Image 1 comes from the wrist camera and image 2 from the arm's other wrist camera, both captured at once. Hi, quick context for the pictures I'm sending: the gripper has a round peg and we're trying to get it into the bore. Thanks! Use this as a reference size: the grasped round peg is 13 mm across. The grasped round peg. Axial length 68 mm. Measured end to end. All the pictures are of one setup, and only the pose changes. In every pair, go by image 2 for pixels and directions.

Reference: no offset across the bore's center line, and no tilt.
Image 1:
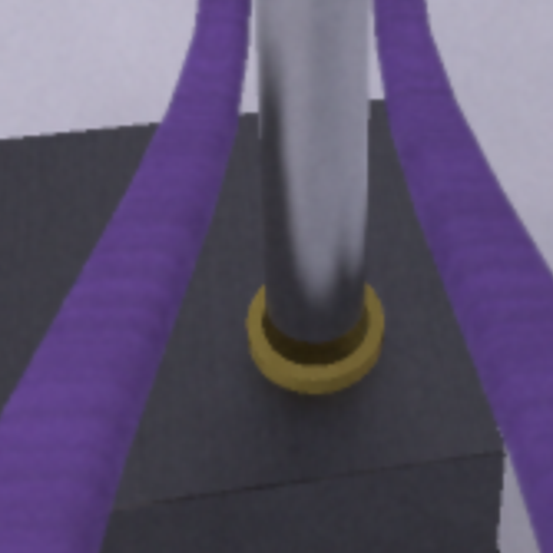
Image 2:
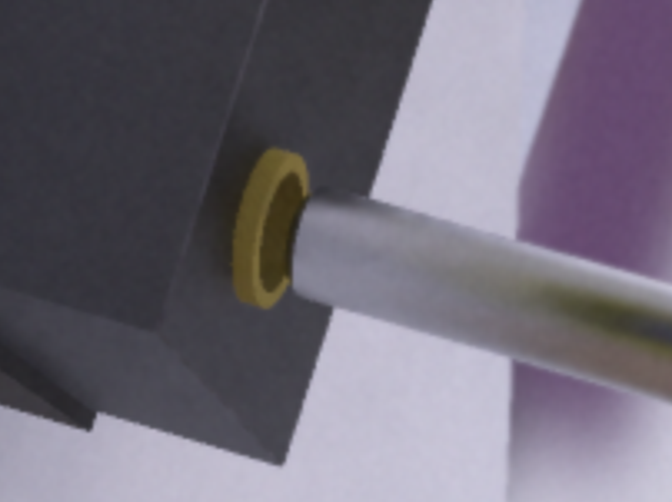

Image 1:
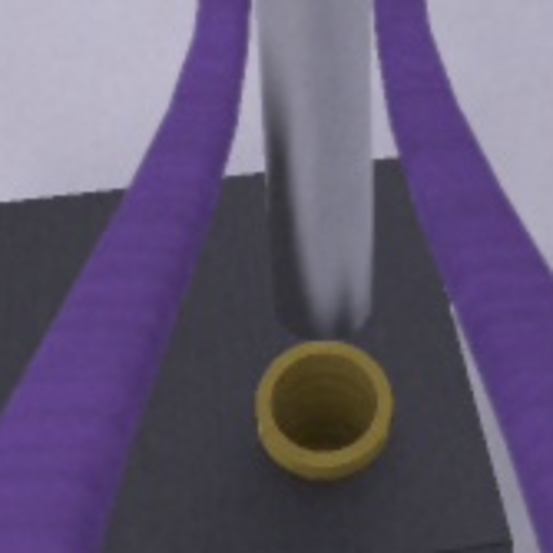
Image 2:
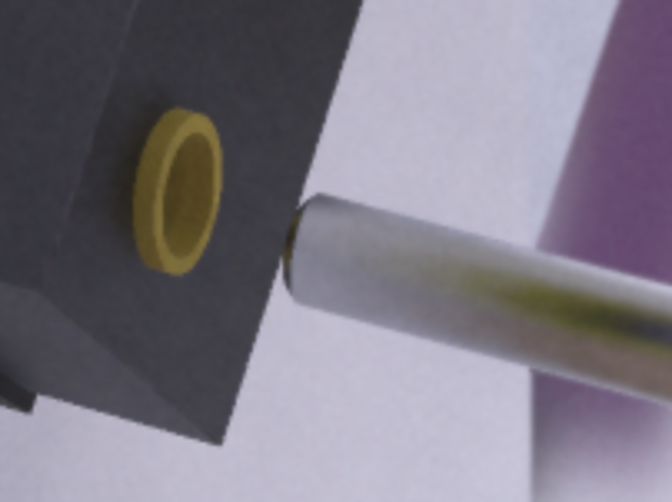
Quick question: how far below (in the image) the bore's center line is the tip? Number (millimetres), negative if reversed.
2
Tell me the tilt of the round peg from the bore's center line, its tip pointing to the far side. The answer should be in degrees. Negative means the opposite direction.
-2.2
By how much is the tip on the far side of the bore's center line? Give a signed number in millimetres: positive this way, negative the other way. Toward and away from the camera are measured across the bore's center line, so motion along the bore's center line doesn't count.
4
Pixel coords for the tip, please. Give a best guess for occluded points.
(297, 246)
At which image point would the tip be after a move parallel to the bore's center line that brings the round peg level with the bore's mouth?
(200, 220)
